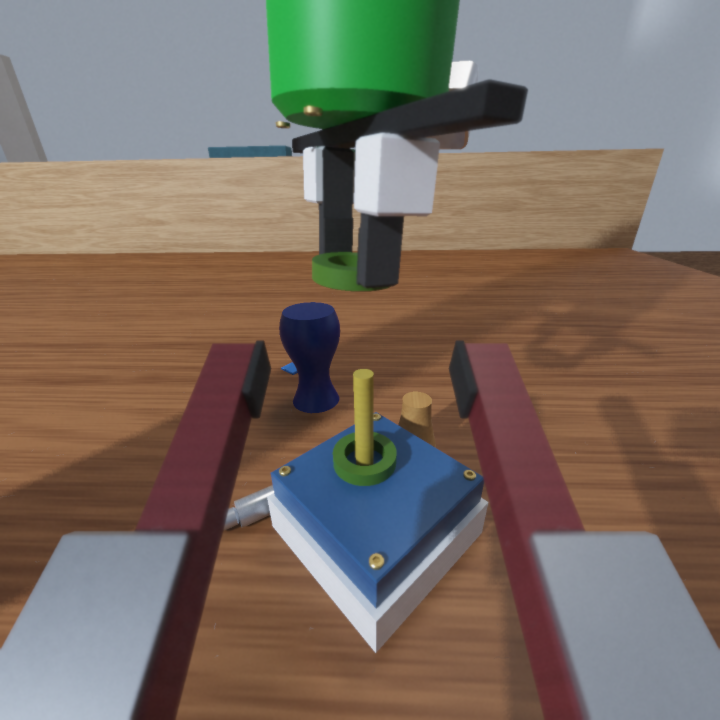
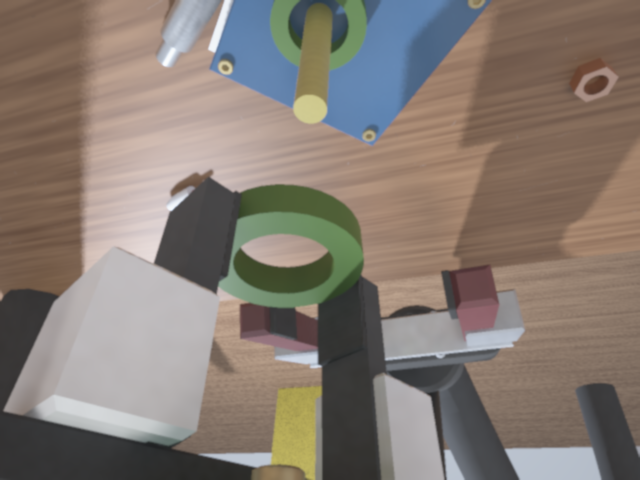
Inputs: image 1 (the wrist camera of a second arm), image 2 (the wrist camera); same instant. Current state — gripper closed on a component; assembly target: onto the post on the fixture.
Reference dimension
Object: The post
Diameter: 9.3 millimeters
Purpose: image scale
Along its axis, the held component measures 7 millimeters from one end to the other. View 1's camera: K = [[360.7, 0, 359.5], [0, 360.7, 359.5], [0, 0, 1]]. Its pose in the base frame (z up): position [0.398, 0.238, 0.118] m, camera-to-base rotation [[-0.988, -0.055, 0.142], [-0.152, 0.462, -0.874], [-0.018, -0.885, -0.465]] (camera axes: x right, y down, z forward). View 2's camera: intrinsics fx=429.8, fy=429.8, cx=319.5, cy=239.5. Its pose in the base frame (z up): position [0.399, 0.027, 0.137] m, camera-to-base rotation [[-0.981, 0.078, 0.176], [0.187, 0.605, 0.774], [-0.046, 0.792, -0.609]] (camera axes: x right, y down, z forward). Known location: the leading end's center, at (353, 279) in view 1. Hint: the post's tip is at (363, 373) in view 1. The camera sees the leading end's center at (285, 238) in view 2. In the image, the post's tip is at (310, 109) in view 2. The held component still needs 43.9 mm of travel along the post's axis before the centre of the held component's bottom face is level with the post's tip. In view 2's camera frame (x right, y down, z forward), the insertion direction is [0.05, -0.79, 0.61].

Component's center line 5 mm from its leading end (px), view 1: (354, 267)
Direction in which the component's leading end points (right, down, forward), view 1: [-0.06, 0.89, 0.46]
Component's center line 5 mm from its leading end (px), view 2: (284, 257)
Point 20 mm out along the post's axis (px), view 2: (305, 158)
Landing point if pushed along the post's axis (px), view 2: (300, 114)
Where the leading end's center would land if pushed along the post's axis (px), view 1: (356, 374)
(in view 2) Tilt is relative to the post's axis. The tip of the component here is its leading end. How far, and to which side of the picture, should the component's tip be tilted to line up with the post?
3.6° to the right
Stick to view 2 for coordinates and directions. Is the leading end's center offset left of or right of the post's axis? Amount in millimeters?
2.6 mm left
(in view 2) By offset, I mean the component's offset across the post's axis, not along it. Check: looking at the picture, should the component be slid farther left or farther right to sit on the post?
Farther right
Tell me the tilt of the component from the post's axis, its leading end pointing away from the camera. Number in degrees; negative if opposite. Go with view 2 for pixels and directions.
2.2
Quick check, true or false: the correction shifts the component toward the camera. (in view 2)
True
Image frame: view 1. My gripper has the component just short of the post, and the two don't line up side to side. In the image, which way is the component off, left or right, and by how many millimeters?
Left, 3.3 mm
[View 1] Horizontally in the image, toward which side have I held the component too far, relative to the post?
The left.
